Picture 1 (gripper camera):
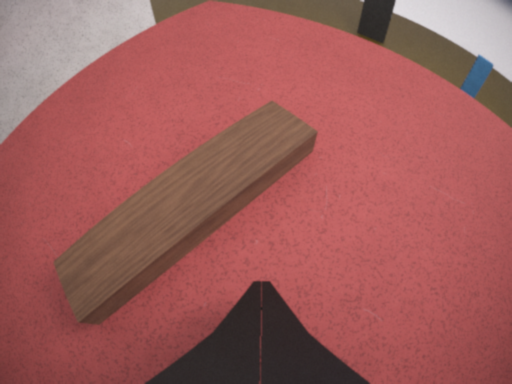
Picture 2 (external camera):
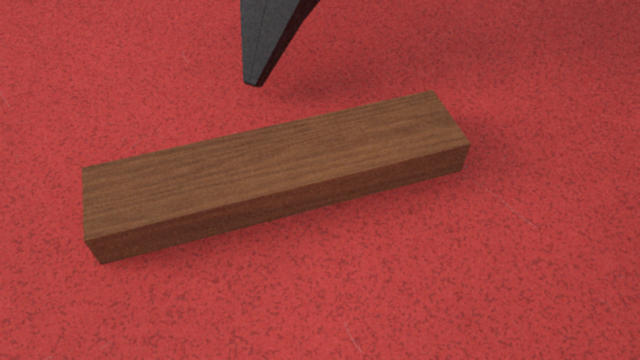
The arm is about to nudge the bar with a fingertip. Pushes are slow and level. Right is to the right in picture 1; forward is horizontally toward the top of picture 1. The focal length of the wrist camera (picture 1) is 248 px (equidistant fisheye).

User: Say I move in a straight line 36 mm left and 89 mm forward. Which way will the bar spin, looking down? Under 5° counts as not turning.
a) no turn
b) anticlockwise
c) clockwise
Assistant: b
